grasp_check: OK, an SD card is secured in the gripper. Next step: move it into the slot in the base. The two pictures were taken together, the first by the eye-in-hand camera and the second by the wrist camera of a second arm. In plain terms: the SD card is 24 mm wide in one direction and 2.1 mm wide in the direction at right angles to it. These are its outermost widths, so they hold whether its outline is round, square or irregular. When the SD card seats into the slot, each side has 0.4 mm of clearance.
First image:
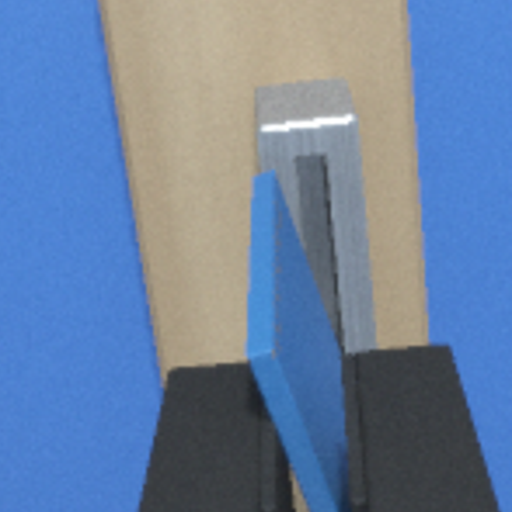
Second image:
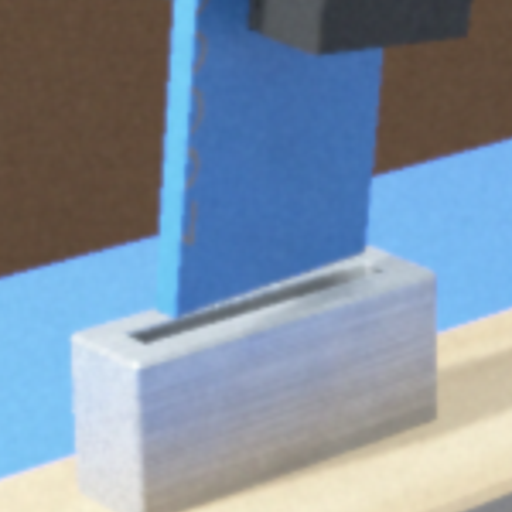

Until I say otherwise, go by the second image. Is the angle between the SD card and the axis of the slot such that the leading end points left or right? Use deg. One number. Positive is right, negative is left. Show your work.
Leading end at [265, 282]
20 mm back along its center line: [282, 48]
If it were straight, that would be at [259, 48]
The difference has a component of 23.4 px right
At about 12.51 px/mm, that's 23.4 / 12.51 = 1.9 mm
Its back end leans asin(1.9 / 20) = 5° that way, so its leading end points left
=> -5
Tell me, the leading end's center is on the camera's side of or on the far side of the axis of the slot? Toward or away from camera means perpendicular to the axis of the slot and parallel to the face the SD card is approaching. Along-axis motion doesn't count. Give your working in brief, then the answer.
The second image: leading end at [265, 282], slot at [260, 300]
The first image: leading end at [303, 282], slot at [322, 278]
Let g be the gap along the axis, d the offset away from the second image's camera, and s the offset to the right in the second image
s ≈ 0.4 mm
In the second image it looks 1.5 mm out along the axis: 0.93 g + 0.36 d = 1.5
In the first image it looks -1.8 mm across the axis (right is positive): 0.77 d - 0.63 s = -1.8
Solving: g = 2.4 mm, d = -2.0 mm
=> camera's side
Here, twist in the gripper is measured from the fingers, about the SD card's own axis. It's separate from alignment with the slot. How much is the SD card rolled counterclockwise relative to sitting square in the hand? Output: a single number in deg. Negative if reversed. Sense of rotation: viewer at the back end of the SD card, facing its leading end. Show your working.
Across its leading end, its midline runs from [255, 278] to [274, 285]
Square in the fingers, that would run from [257, 278] to [272, 286]
So it's rolled about 12° counterclockwise
=> 12
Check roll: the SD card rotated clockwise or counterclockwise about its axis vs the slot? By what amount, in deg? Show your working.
Across its leading end, its midline runs from [255, 278] to [274, 285]
Matched to the slot, that would run from [257, 278] to [272, 286]
So it's rolled about 12° counterclockwise
=> 12° counterclockwise
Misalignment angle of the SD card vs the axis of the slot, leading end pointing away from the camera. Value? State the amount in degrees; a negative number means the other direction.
-1
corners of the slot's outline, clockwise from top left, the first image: [295, 158], [325, 155], [348, 387], [319, 390]
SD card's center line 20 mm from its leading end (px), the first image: [307, 394]
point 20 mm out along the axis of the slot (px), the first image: [337, 370]
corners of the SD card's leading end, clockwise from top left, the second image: [154, 312], [346, 248], [365, 254], [174, 319]
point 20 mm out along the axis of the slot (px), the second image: [254, 70]
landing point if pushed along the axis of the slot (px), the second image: [265, 309]
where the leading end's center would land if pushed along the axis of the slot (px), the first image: [302, 272]
